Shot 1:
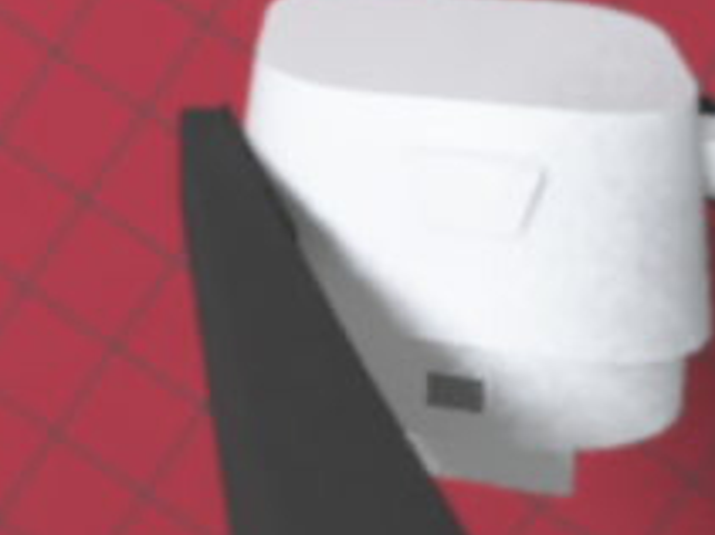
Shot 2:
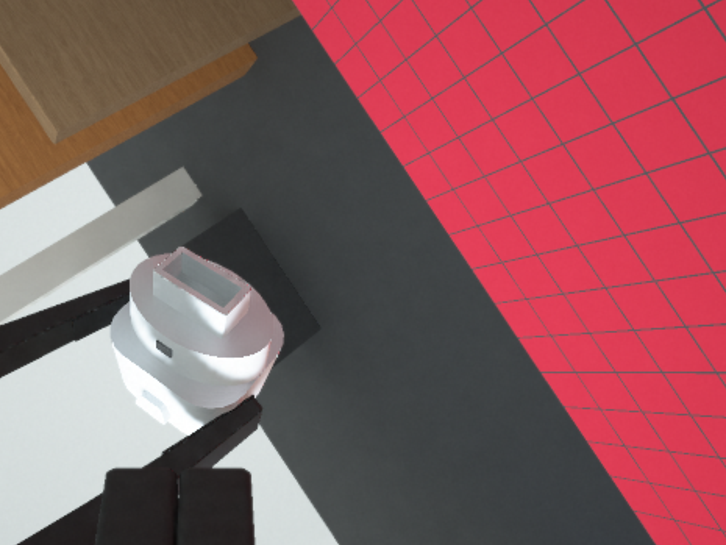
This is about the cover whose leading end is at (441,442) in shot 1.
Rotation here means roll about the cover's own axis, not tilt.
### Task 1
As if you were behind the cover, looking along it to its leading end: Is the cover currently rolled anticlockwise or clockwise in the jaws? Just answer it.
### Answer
Clockwise
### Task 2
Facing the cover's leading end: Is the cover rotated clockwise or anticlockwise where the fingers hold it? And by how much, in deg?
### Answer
Anticlockwise, 17.3 degrees
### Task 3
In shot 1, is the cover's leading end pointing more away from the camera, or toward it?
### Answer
Away
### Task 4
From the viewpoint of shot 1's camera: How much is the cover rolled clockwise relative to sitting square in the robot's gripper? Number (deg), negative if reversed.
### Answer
17.3
